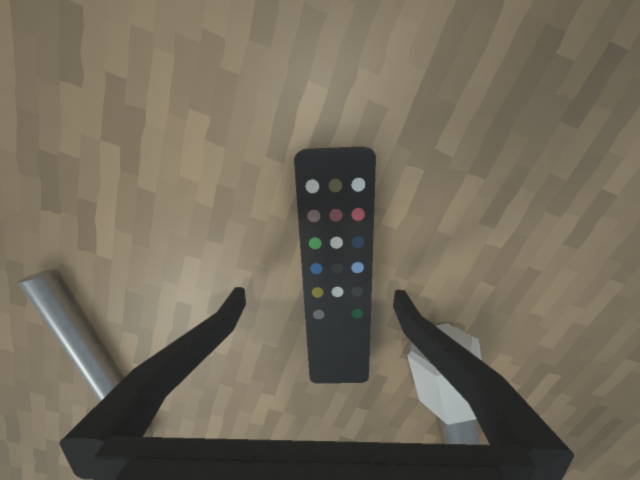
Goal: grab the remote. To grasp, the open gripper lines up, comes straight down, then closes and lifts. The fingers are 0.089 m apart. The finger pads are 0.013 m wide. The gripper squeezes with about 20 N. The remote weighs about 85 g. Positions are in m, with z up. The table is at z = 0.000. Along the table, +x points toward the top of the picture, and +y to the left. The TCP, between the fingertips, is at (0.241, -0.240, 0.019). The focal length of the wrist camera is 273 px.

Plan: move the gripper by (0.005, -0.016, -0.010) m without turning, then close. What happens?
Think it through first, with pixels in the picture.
Open fingertips: (274, 280) and (416, 283)
Their height above the table: 0.009 m
Way in: clear.
The fingers overlap it by 0.008 m from their tips.
Width at the pads: 0.041 m
Once gripped, the pads press on it head-on.
Weight: about 85 g
Center of mass: (336, 279), 0.002 m horizontally from the middle of where it's gripped
The pads can hold that.
Answer: It's held firmly, and lifts cleanly.

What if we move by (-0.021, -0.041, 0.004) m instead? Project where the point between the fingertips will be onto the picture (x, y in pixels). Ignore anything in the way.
(386, 331)
